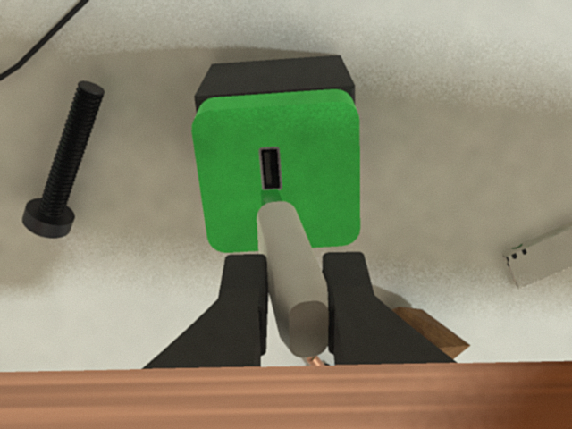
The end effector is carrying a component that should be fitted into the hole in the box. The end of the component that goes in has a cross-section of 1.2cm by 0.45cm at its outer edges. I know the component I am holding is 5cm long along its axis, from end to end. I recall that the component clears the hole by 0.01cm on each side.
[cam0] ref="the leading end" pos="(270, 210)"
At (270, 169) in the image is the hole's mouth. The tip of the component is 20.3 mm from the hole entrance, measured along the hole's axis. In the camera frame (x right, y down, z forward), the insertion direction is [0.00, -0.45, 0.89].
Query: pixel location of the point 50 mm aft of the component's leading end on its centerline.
(308, 328)

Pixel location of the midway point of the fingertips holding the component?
(294, 275)

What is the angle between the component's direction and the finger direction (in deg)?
9°

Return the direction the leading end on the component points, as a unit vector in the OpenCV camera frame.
[-0.16, -0.44, 0.89]

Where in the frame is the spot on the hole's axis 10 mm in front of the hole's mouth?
(270, 182)

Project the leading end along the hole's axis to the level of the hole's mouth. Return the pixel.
(271, 180)

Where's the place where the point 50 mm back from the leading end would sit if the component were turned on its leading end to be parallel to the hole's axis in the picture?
(264, 333)

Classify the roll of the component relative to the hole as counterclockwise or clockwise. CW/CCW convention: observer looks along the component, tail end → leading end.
Clockwise

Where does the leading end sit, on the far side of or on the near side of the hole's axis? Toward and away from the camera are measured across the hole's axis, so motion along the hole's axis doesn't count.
Far side

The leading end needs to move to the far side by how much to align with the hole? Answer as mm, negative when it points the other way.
-3.3

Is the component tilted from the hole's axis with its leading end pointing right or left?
Left

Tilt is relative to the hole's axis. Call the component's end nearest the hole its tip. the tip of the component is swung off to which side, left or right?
left

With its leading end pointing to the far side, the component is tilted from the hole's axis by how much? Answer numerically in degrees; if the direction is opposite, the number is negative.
+1

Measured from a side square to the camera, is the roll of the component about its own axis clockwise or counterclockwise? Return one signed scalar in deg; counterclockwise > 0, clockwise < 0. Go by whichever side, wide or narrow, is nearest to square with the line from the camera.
-14

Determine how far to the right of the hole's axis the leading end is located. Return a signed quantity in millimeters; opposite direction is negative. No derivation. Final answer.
+0.4
